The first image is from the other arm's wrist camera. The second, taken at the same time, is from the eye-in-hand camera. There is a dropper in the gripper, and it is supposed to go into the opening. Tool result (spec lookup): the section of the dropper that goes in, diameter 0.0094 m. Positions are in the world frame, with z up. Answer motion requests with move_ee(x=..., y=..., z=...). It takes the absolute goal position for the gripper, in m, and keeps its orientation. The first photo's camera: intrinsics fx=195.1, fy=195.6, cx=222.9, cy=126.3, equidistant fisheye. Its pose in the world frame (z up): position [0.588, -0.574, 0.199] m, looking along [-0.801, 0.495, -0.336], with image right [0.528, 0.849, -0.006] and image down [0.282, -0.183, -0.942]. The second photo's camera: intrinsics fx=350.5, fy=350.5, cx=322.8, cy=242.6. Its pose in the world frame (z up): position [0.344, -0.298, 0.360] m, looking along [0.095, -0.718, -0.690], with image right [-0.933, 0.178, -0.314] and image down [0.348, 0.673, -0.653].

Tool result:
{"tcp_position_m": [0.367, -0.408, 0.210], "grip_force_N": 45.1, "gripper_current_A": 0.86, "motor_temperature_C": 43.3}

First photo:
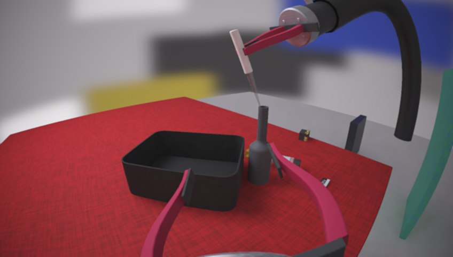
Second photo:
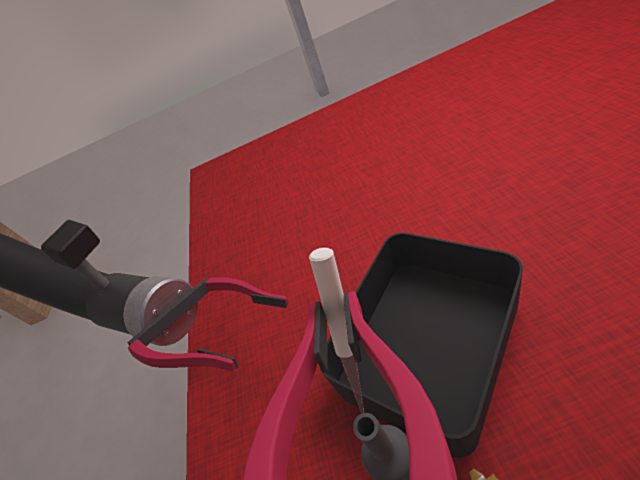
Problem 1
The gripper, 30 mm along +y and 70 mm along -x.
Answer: move_ee(x=0.297, y=-0.378, z=0.210)

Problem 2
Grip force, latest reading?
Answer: 45.1 N
